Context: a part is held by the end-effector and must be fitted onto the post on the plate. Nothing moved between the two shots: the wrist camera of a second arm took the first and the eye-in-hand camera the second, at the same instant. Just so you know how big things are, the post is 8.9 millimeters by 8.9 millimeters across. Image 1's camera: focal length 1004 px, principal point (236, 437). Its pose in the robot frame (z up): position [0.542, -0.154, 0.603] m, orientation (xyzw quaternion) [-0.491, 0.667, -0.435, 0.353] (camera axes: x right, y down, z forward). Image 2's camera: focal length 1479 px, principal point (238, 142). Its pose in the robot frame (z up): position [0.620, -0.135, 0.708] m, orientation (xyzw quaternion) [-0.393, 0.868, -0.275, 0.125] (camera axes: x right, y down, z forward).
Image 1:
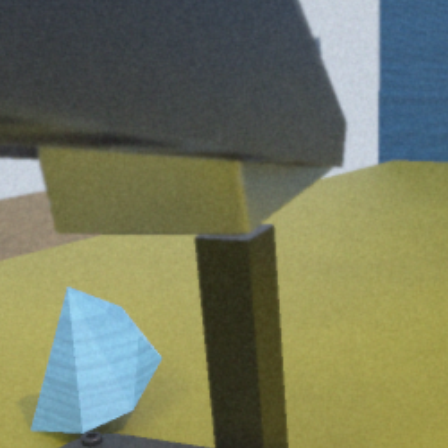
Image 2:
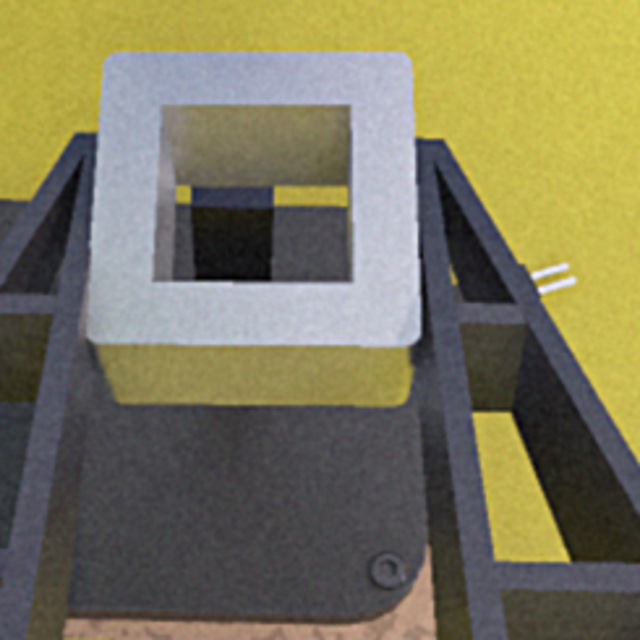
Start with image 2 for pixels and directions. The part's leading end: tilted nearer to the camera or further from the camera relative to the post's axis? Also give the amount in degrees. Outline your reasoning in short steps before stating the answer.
Leading end at (260, 265)
10 mm back along its center line: (257, 224)
If it were straight, that would be at (261, 217)
The difference has a component of 6.6 px nearer to the camera
At about 9.62 px/mm, that's 6.6 / 9.62 = 0.7 mm
Its rear end leans asin(0.7 / 10) = 4° that way, so its leading end points further from the camera
Final answer: further, 4°

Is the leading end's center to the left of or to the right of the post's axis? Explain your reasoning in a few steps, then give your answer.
Leading end at (260, 265), post at (233, 170)
Gap along the axis ≈ 8.2 mm
Pushed straight on, it lands at (259, 301)
Its miss has a component of 26.7 px to the right
Scale that way ≈ 9.49 px/mm
Offset = 26.7 / 9.49 = 2.8 mm
Final answer: right

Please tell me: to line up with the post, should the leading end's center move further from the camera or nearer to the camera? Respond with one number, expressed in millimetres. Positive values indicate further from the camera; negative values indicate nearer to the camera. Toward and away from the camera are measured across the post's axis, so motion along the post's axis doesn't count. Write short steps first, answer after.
Image 2: leading end at (260, 265), post at (233, 170)
Image 1: leading end at (198, 200), post at (234, 230)
Let g be the gap along the axis, d the offset away from image 2's camera, and s the offset to the right in image 2
s ≈ 2.8 mm
In image 2 it looks -9.3 mm out along the axis: 0.5 g + 0.87 d - 0.02 s = -9.3
In image 1 it looks 4.3 mm out along the axis: 0.97 g + 0.22 d - 0.11 s = 4.3
Solving: g = 8.2 mm, d = -15.4 mm
Final answer: 15.4

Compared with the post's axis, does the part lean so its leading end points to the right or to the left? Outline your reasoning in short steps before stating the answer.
Leading end at (260, 265)
10 mm back along its center line: (257, 224)
If it were straight, that would be at (261, 217)
The difference has a component of 4.3 px to the left
At about 10.87 px/mm, that's 4.3 / 10.87 = 0.4 mm
Its rear end leans asin(0.4 / 10) = 2° that way, so its leading end points to the right
Final answer: right
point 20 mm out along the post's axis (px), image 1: (223, 90)
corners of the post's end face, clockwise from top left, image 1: (194, 237), (222, 222), (274, 224), (248, 240)
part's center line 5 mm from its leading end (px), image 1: (192, 162)
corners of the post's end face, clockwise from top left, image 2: (193, 134), (275, 136), (274, 207), (190, 206)
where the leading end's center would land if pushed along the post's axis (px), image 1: (204, 260)

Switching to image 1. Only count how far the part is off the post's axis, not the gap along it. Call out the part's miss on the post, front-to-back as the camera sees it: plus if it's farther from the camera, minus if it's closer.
-14.9 mm
